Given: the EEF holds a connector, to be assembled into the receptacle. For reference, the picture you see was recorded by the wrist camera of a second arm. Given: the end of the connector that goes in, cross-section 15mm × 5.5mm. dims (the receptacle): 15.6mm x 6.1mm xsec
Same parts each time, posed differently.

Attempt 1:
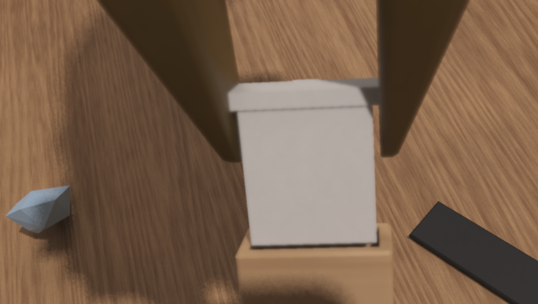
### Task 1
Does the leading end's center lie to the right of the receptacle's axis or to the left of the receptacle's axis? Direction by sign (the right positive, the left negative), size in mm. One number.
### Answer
0.0
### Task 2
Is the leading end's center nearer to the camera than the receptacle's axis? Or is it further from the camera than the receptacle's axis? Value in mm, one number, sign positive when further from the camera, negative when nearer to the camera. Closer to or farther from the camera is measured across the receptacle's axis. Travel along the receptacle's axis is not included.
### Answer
0.0
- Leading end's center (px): (315, 236)
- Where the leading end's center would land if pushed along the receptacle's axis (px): (315, 237)
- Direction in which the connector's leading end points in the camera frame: [0.05, 0.94, 0.34]
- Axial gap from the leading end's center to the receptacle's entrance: 0.1 mm

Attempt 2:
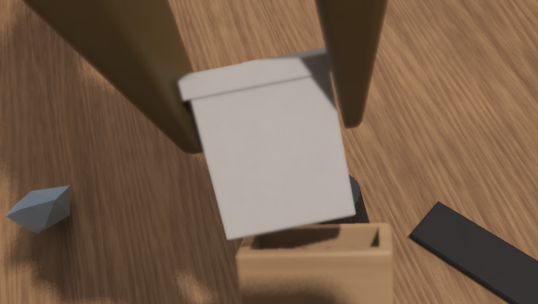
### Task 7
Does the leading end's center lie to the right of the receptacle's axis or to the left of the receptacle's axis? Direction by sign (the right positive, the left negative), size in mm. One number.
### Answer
-2.7
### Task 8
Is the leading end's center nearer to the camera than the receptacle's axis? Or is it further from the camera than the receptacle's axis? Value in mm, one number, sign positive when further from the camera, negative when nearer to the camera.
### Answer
-1.8
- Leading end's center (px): (291, 220)
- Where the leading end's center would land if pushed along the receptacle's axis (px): (293, 245)
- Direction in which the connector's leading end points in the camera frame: [0.18, 0.93, 0.32]
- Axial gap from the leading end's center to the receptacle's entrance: 3.3 mm

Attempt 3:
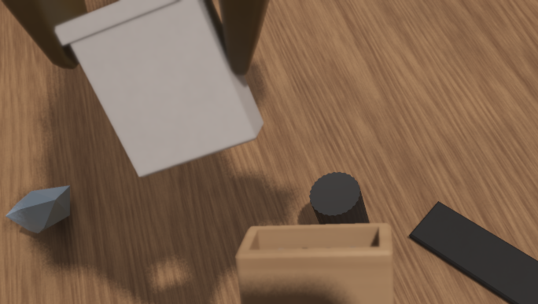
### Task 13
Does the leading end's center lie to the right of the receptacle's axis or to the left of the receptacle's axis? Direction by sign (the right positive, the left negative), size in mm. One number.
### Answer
-12.5
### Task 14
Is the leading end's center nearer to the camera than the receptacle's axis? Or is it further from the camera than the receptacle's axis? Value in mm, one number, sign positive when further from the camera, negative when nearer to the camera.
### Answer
2.8
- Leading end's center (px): (203, 151)
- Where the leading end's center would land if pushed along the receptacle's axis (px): (214, 239)
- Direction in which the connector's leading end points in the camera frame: [0.34, 0.87, 0.36]
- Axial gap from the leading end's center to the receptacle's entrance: 11.5 mm

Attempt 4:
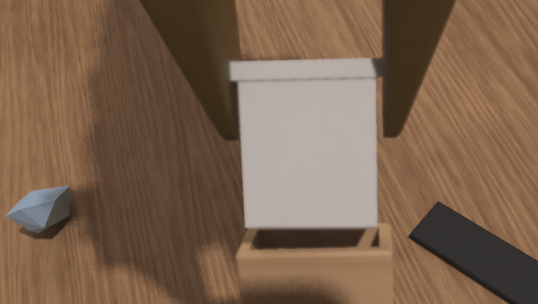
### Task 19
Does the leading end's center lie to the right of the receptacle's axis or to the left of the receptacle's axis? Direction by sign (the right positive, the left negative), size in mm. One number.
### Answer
-0.2
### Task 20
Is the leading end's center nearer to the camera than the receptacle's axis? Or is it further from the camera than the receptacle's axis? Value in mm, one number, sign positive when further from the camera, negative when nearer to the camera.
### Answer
-3.0
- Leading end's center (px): (313, 223)
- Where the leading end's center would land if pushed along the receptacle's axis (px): (314, 248)
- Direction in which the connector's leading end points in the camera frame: [0.02, 0.98, 0.18]
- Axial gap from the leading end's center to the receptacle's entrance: 3.1 mm

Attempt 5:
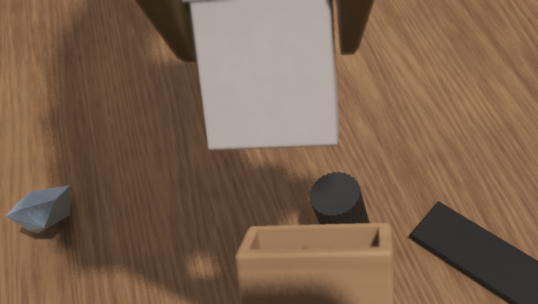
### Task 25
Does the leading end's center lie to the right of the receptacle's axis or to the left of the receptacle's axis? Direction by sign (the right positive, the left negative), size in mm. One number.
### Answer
-3.9
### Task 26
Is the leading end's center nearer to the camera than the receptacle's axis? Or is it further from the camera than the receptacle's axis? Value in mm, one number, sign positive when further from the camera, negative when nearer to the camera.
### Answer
2.0
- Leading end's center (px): (276, 142)
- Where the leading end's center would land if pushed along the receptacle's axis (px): (283, 234)
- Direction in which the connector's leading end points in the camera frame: [0.05, 0.94, 0.34]
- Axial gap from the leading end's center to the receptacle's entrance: 12.0 mm

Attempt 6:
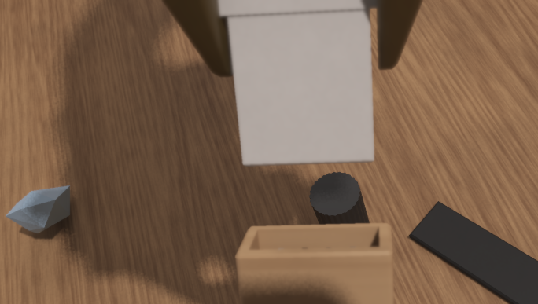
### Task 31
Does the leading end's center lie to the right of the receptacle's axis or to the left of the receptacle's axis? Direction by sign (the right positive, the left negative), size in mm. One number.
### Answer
0.0
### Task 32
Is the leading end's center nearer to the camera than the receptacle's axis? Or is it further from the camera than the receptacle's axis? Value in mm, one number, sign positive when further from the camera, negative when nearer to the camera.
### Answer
0.0
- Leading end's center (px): (310, 158)
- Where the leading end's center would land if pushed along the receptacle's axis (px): (315, 237)
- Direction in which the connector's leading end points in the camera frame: [0.05, 0.94, 0.34]
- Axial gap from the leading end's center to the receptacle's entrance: 10.3 mm

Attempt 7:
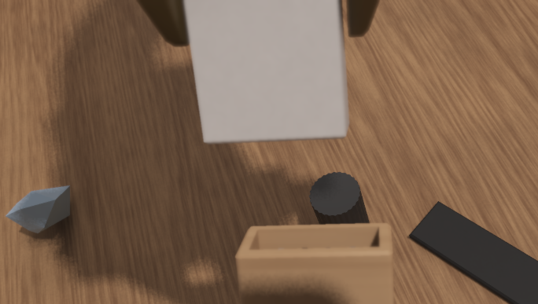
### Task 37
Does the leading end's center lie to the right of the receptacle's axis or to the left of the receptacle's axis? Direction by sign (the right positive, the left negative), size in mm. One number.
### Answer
-3.4
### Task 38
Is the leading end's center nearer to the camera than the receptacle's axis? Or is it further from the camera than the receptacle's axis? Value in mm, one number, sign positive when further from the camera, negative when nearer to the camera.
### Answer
-4.6
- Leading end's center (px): (278, 135)
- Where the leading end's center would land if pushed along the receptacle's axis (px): (289, 256)
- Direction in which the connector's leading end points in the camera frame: [0.07, 0.94, 0.34]
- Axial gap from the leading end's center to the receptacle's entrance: 14.5 mm

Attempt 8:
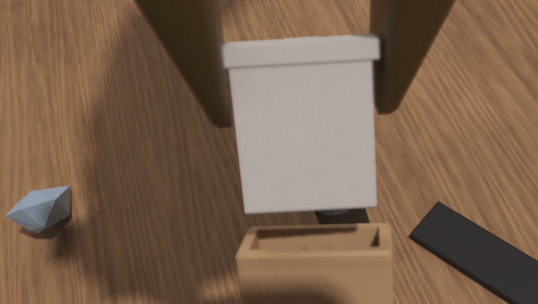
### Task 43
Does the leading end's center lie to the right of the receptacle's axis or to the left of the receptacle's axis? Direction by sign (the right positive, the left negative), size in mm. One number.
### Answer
-0.2
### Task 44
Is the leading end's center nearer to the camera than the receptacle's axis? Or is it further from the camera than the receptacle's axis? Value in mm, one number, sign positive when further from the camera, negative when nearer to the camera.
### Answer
-1.9
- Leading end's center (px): (311, 203)
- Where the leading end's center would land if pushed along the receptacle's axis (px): (314, 244)
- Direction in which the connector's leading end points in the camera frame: [0.06, 0.94, 0.33]
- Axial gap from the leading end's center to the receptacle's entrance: 5.3 mm
